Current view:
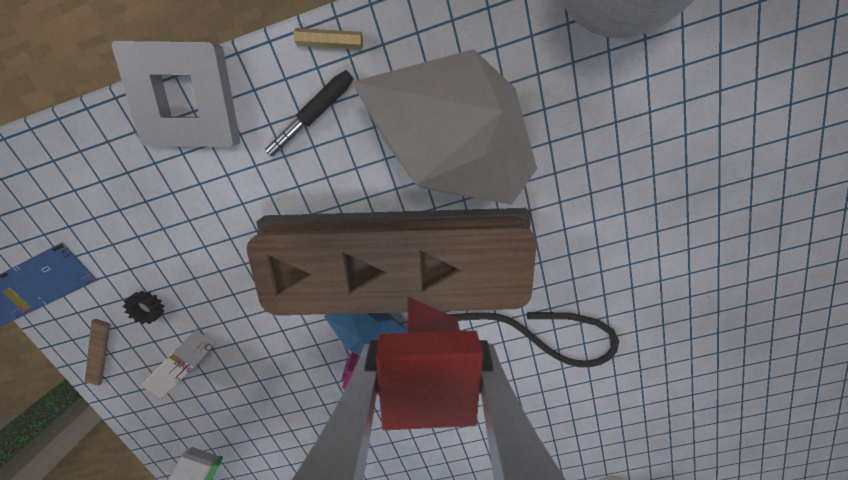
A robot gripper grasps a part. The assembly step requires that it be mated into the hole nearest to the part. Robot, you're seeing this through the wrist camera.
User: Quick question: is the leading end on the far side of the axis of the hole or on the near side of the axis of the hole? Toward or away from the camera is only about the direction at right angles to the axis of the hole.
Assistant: near side
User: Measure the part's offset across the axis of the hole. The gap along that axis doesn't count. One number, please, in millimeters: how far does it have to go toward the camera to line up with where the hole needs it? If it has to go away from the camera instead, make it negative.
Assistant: -8.8 mm
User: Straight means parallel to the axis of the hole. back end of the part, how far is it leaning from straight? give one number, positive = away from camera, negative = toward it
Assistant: +2°
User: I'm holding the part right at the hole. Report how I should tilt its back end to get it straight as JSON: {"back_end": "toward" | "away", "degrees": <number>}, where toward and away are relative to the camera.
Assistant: {"back_end": "toward", "degrees": 2}
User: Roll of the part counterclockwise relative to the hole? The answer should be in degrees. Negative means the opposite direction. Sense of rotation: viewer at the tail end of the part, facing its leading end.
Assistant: -2
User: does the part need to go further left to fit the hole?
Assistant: no
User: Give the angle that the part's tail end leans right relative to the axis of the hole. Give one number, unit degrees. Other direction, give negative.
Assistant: +3
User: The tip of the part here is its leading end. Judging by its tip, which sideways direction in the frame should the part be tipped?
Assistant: Right
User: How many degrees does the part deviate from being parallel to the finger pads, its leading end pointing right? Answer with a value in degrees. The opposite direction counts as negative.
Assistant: -3
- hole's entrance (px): [434, 271]
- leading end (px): [424, 319]
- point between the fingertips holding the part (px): [428, 346]
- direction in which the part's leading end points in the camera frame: [-0.05, -0.42, 0.90]
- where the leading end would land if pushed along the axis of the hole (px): [425, 258]
